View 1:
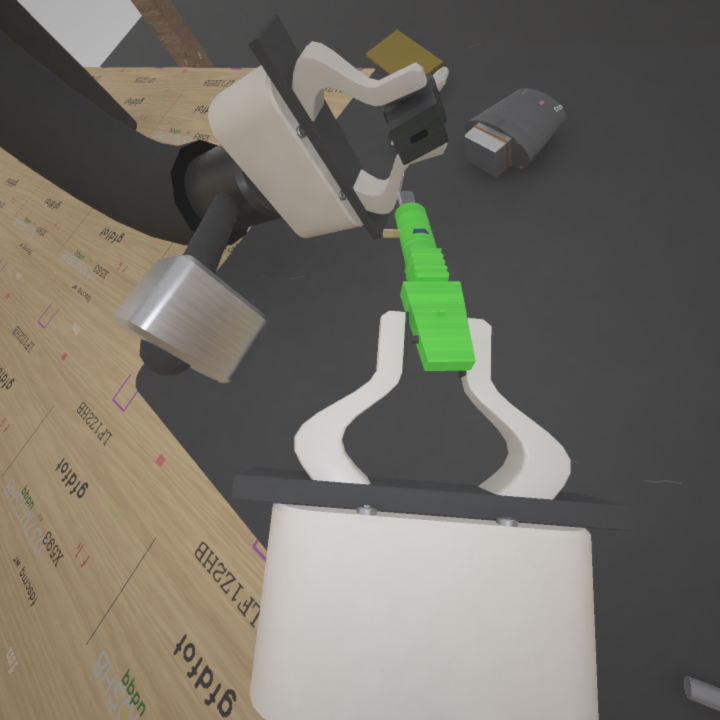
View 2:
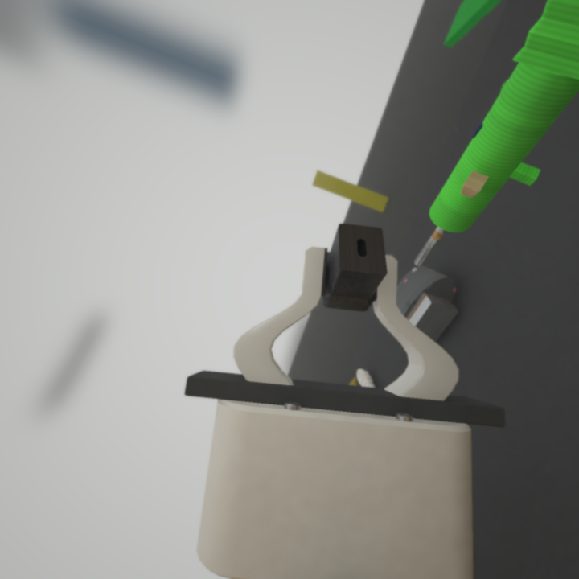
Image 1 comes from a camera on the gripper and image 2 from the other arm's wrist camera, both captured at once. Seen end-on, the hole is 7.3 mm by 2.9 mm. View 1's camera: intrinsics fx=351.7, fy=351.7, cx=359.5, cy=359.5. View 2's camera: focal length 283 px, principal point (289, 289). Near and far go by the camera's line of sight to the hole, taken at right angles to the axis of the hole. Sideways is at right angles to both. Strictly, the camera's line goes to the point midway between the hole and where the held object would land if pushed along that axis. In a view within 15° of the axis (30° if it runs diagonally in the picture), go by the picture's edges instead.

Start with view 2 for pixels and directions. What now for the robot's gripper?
Swing the grasped part's back end 2 degrees right and 4 degrees closer to the camera, pivoting on its tip. Twist it 33 degrees counterclockwise, as seen from its back end. Move the grasped part 15.8 mm left and 4.8 mm farther from the camera. Then push it straight in.
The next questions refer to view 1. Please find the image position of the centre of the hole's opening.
(419, 136)
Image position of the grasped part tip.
(404, 193)
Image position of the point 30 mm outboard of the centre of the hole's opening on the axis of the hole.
(426, 180)
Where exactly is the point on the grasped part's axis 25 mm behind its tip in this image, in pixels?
(414, 230)
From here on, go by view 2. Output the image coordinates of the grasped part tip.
(420, 258)
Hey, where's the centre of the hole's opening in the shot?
(361, 247)
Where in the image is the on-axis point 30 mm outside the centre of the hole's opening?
(400, 164)
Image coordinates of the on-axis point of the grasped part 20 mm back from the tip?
(465, 194)
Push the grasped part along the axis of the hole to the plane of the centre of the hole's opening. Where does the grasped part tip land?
(401, 282)
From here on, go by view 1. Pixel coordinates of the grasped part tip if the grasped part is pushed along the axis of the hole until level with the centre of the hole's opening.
(402, 176)
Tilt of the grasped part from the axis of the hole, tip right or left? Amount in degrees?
4 degrees left
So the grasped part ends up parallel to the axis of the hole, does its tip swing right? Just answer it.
Yes
